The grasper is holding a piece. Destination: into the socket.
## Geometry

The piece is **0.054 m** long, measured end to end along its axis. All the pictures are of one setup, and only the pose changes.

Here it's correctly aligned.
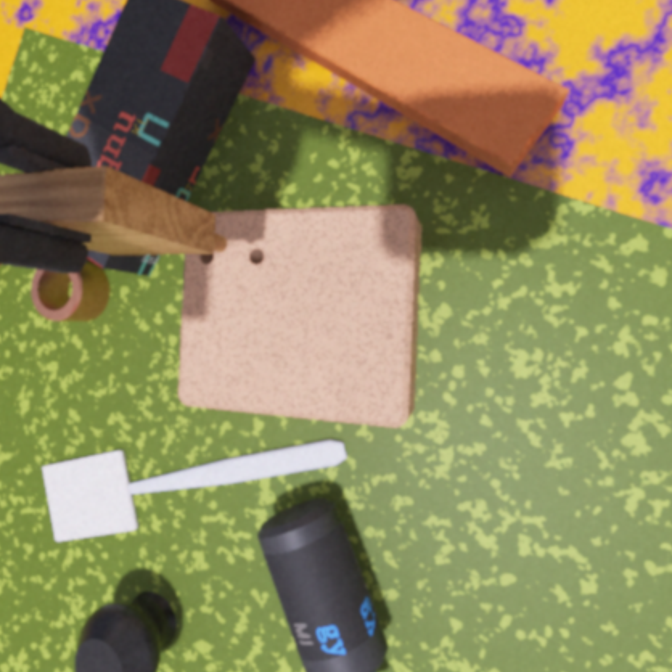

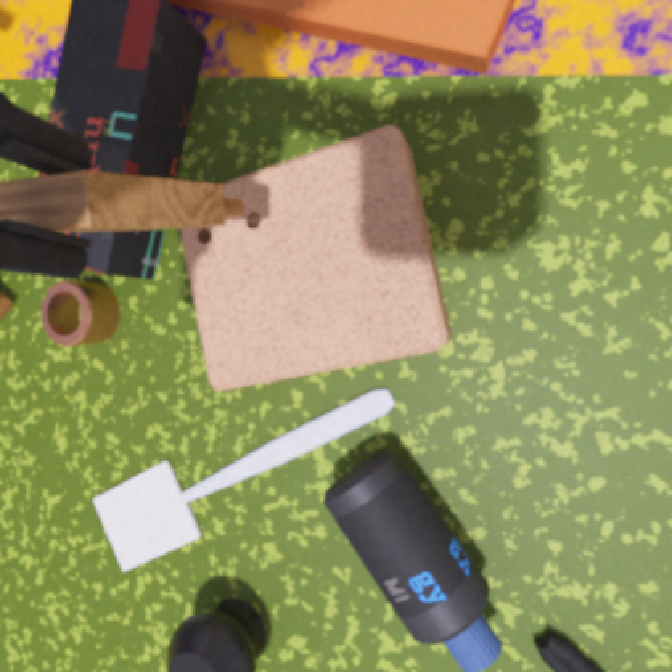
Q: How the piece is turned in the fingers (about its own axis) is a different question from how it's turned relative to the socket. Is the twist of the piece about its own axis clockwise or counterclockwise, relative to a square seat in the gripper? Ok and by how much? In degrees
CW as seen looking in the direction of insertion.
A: Clockwise, 1°
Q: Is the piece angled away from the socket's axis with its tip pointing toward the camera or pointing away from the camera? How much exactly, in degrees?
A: Toward, 4°
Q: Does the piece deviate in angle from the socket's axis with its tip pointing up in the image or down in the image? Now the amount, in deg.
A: Up, 11°
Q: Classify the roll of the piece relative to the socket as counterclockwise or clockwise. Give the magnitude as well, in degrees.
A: Clockwise, 14°
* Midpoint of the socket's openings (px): (228, 228)
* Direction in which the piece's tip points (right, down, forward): [0.47, -0.17, 0.87]

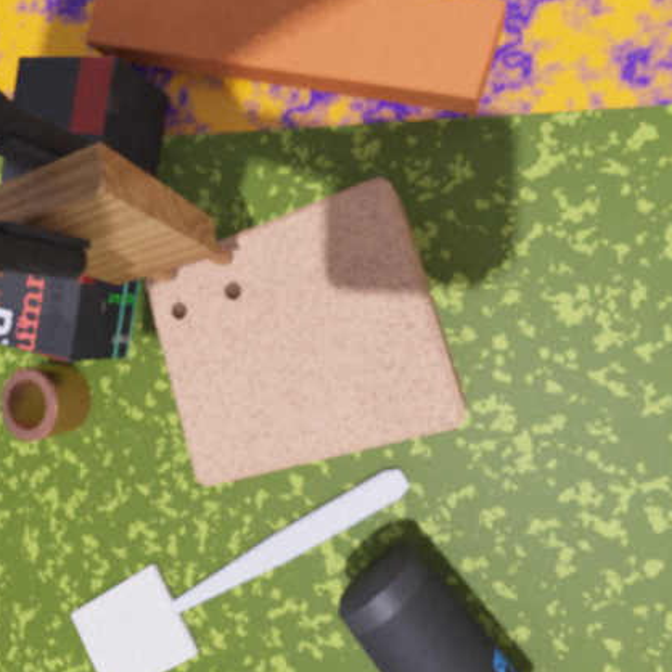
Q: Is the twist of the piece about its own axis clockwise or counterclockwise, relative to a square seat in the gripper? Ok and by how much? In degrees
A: Counterclockwise, 15°
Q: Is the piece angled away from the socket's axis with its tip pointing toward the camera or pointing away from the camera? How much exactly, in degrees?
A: Toward, 3°
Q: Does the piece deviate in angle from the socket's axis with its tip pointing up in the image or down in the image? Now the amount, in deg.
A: Down, 7°
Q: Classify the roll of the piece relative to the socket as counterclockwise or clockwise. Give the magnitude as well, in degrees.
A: Clockwise, 4°
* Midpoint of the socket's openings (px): (205, 301)
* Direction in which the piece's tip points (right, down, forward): [0.35, 0.15, 0.92]

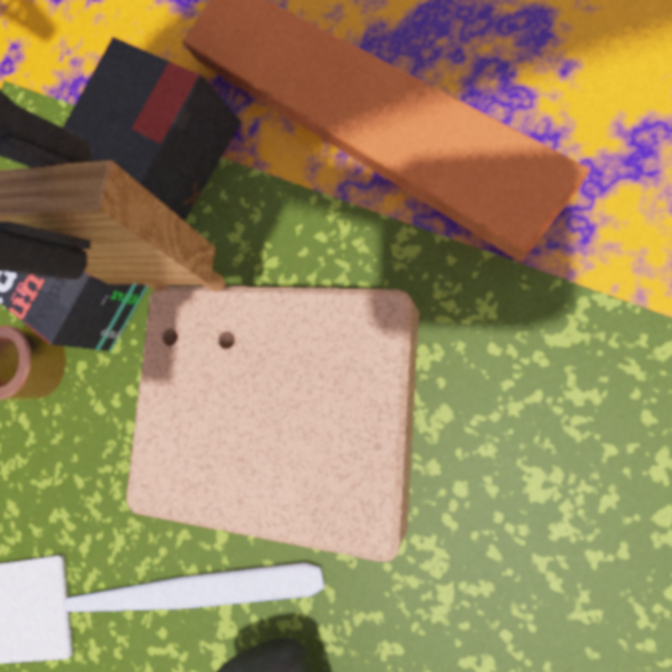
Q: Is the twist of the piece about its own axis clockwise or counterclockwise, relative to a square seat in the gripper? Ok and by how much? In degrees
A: 0°
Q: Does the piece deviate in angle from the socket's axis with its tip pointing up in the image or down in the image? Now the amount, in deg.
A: Down, 7°
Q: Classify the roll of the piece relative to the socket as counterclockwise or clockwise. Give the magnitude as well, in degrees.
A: 0°
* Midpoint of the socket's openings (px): (197, 338)
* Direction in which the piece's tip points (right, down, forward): [0.32, 0.26, 0.91]

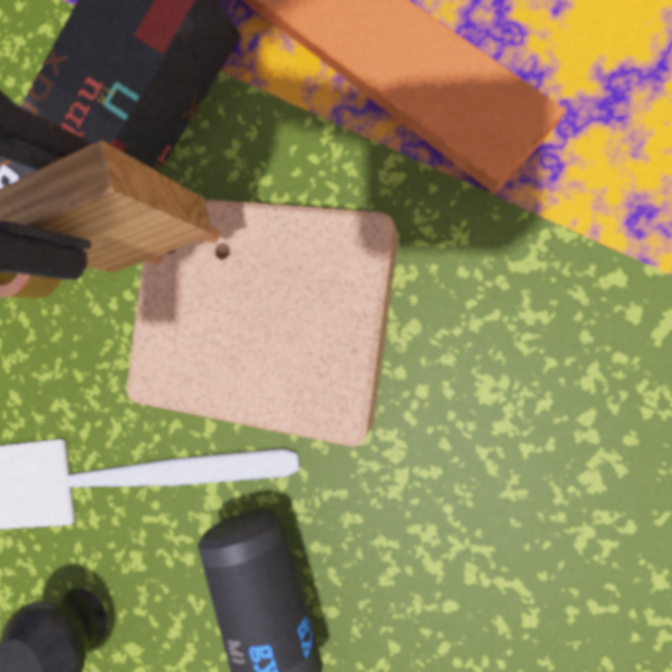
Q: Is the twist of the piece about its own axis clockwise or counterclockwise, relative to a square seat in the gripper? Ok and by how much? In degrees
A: Counterclockwise, 19°
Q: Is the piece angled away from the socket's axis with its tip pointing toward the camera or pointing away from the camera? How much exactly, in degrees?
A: Toward, 1°
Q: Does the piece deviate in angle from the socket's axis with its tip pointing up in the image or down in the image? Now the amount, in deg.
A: Down, 1°
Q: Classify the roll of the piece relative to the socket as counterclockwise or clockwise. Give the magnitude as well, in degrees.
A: Counterclockwise, 24°
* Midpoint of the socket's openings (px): (195, 248)
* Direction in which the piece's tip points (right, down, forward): [0.29, 0.03, 0.96]

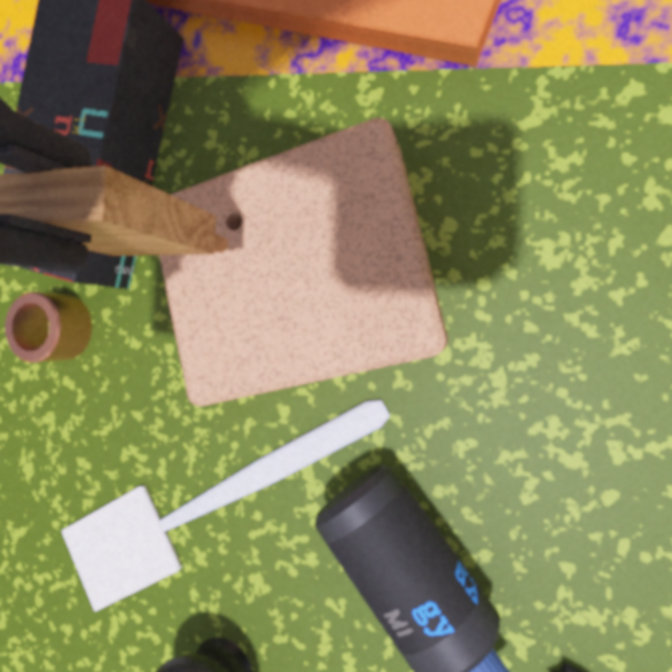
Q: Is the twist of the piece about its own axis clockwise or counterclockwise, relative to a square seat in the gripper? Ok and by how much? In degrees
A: 0°
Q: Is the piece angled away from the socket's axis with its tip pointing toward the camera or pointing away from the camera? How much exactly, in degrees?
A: 0°
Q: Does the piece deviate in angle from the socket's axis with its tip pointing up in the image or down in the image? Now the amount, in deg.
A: 0°
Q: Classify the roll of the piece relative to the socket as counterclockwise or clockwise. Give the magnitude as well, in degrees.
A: Clockwise, 16°
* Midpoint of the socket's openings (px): (207, 230)
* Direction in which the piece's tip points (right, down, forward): [0.34, 0.03, 0.94]

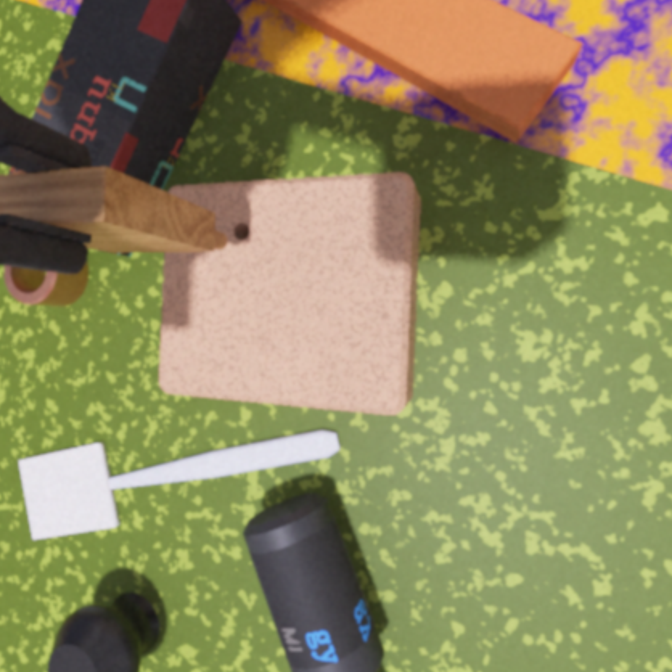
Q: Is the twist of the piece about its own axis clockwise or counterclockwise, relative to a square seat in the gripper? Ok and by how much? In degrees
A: 0°
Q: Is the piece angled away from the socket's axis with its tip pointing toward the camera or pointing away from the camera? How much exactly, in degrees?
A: 0°
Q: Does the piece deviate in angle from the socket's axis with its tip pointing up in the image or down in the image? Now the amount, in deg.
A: Up, 1°
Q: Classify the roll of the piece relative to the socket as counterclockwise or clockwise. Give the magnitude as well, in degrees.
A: 0°
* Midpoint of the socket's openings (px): (214, 232)
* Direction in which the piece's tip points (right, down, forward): [0.33, 0.01, 0.94]

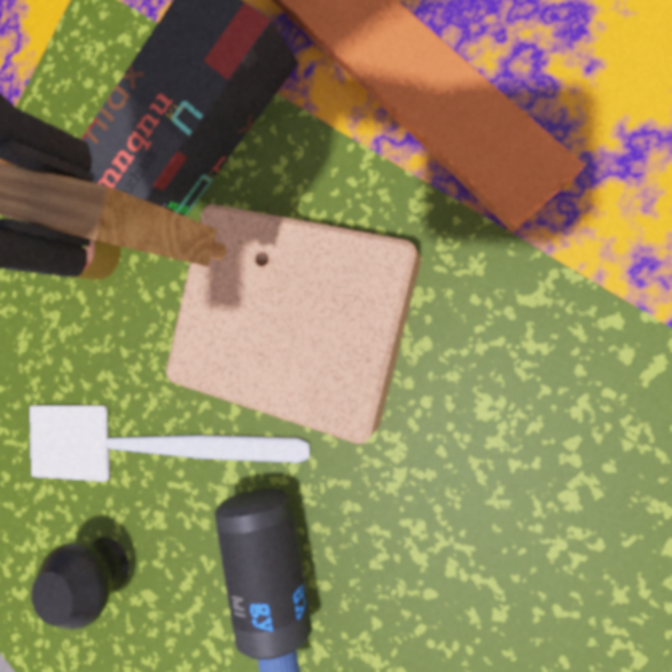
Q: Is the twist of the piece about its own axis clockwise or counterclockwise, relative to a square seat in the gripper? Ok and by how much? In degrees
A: Clockwise, 13°
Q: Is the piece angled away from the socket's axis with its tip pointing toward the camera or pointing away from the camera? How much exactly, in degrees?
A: 0°
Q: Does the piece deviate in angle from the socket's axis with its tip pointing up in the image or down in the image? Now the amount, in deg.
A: 0°
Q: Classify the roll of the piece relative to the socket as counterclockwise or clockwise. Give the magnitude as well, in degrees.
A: Clockwise, 1°
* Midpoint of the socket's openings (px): (238, 254)
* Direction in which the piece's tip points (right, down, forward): [0.33, 0.02, 0.94]
